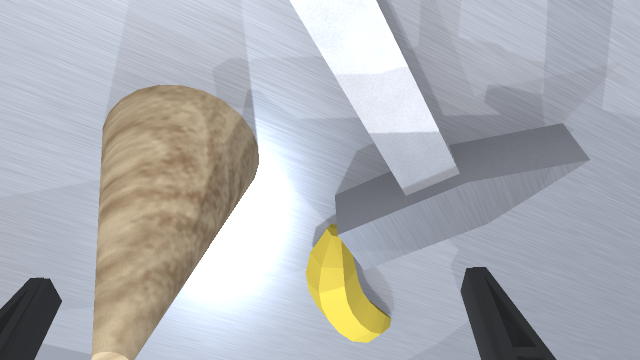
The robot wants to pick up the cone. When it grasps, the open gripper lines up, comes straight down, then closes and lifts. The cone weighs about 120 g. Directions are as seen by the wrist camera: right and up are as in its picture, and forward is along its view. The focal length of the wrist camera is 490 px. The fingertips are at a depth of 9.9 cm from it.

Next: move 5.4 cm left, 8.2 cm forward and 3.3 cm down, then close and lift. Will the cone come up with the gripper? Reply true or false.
false

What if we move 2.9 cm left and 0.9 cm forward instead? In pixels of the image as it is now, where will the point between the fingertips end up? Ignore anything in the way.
(134, 275)

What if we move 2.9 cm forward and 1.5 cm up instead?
(273, 204)

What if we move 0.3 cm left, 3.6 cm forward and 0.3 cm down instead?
(266, 266)

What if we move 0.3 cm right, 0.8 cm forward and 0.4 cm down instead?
(280, 294)
